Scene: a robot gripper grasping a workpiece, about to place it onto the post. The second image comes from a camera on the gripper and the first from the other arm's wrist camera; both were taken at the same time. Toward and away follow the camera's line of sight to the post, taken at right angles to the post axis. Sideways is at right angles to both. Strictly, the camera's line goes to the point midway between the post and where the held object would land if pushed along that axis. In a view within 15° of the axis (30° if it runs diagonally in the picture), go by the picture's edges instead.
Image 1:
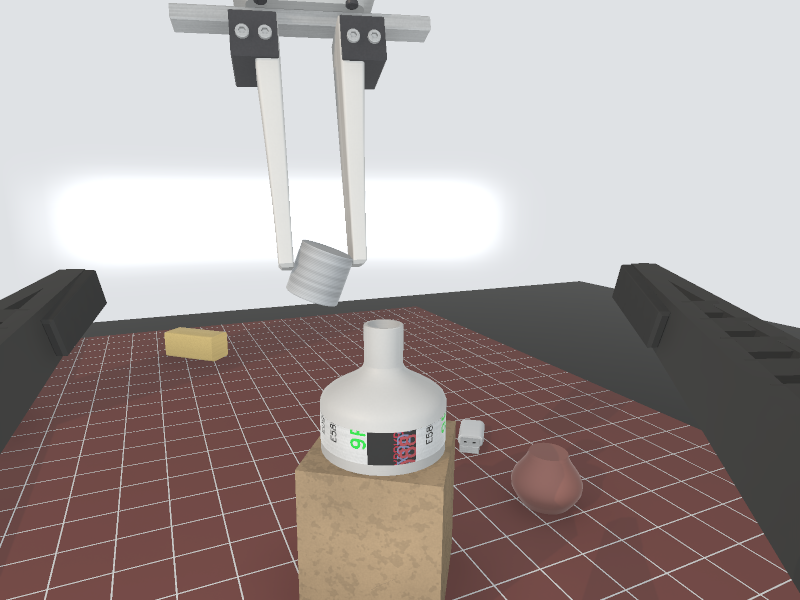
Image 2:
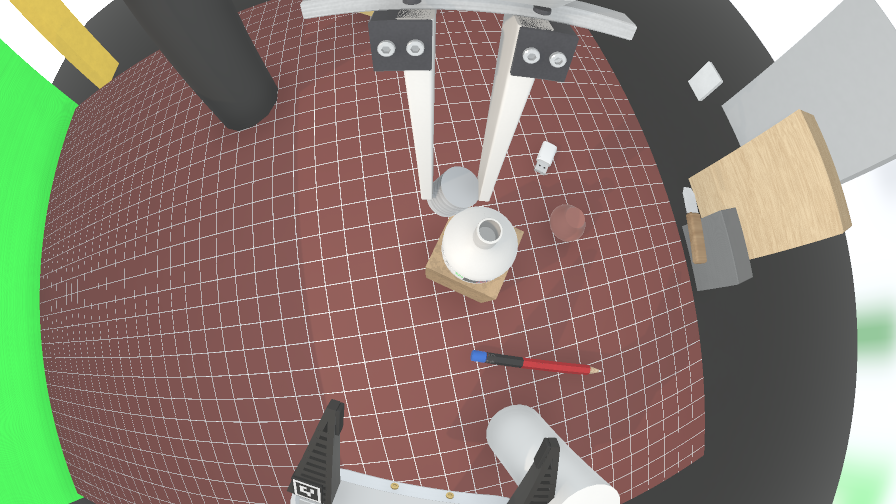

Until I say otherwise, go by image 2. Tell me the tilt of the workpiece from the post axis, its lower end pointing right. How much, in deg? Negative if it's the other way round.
-20

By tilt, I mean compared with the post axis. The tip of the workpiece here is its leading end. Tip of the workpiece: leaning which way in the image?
Left

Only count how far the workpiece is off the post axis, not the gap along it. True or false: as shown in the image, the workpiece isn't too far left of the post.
False

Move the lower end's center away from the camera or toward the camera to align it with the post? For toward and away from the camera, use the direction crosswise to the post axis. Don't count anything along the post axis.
toward

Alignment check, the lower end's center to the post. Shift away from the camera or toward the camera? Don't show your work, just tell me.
toward
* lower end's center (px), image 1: x=311, y=296
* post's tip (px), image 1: x=383, y=323
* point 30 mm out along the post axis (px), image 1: x=383, y=244
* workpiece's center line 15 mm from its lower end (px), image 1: x=324, y=260
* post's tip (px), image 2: x=489, y=230
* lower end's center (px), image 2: x=444, y=198
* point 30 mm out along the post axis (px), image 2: x=502, y=213
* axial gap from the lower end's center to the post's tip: 9 mm
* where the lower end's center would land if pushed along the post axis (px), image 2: x=444, y=203
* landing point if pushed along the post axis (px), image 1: x=312, y=318
